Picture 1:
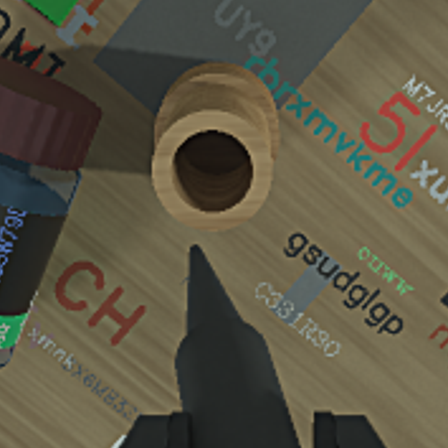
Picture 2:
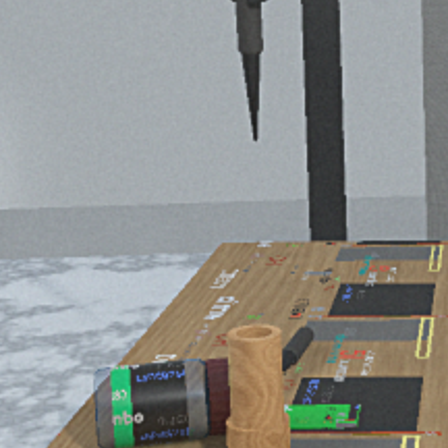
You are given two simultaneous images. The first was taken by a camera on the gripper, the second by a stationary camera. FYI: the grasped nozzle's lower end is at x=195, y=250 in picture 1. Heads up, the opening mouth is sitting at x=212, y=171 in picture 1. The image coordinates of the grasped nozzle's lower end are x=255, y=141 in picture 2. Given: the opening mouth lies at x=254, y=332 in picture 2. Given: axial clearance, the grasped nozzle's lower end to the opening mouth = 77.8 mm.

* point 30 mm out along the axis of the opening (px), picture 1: x=207, y=206
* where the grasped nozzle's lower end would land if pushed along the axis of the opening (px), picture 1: x=211, y=145
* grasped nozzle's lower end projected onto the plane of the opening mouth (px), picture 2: x=263, y=330

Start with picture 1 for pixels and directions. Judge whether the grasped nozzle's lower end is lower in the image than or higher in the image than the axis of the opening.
higher

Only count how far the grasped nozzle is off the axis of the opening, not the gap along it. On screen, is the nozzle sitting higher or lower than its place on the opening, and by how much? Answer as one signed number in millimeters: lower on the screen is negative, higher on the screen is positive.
+4.6 mm

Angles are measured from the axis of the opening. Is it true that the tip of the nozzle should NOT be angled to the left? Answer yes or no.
yes

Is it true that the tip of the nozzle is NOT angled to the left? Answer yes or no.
no
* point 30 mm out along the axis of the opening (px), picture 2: x=250, y=260

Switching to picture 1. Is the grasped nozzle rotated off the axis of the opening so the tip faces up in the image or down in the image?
up

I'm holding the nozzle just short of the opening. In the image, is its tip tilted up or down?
Up
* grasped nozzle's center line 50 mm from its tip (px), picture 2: x=248, y=16
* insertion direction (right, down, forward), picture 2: [0.02, 0.99, 0.15]
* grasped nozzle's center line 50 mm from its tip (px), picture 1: x=236, y=416
